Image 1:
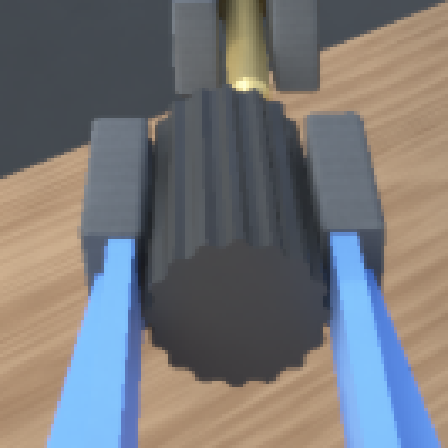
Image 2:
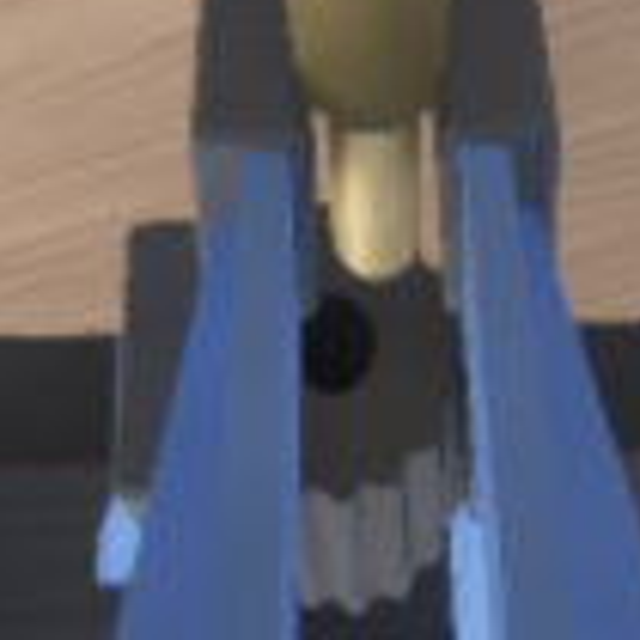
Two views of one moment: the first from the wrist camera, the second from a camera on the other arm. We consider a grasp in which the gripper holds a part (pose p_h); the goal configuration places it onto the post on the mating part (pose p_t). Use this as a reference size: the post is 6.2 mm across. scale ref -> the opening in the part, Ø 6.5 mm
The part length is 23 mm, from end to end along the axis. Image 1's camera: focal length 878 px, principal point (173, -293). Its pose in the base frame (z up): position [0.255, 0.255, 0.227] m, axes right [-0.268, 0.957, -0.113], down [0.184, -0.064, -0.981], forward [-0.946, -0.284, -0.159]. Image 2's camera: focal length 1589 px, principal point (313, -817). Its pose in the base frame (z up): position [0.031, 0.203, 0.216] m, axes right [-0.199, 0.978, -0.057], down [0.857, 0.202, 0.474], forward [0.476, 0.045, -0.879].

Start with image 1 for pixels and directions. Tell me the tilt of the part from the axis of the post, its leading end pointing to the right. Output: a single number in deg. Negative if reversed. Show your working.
Leading end at (226, 147)
20 mm back along its center line: (236, 290)
If it were straight, that would be at (232, 289)
The difference has a component of 3.5 px to the right
At about 9.59 px/mm, that's 3.5 / 9.59 = 0.4 mm
Its back end leans asin(0.4 / 20) = 1° that way, so its leading end points to the left
So: -1
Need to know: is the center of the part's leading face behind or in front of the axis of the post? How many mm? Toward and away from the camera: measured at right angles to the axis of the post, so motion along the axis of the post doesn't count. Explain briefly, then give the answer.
Image 1: leading end at (226, 147), post at (250, 104)
Image 2: leading end at (332, 342), post at (377, 237)
Let g be the gap along the axis, d the offset away from image 1's camera, and s the offset to the right in image 1
s ≈ -3.5 mm
In image 1 it looks 4.8 mm out along the axis: 0.63 g + 0.78 d + 0.02 s = 4.8
In image 2 it looks 6.4 mm out along the axis: 0.39 g - 0.92 d + 0.02 s = 6.4
Solving: g = 10.8 mm, d = -2.5 mm
So: 2.5 mm in front
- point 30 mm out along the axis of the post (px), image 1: (266, 299)
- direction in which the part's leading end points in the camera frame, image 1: [0.01, -0.26, 0.97]
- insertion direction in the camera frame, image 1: [0.03, -0.25, 0.97]
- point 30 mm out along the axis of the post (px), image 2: (384, 410)
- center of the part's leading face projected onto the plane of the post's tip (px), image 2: (327, 276)
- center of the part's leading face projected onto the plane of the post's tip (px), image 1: (223, 90)
